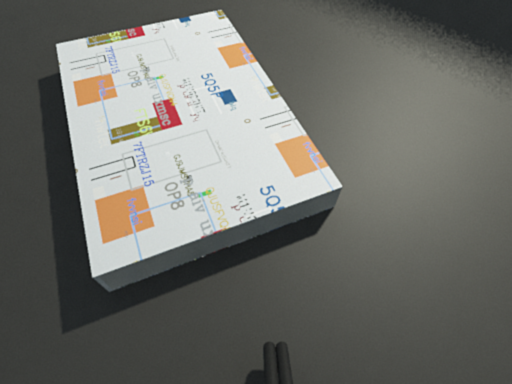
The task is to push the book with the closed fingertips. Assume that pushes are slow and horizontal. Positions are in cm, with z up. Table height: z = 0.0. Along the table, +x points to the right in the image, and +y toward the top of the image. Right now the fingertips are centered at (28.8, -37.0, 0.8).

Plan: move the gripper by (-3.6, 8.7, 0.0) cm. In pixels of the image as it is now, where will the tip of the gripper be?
(208, 185)

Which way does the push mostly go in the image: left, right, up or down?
up

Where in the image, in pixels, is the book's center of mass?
(179, 116)

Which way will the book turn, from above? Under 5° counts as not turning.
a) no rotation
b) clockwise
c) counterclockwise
a
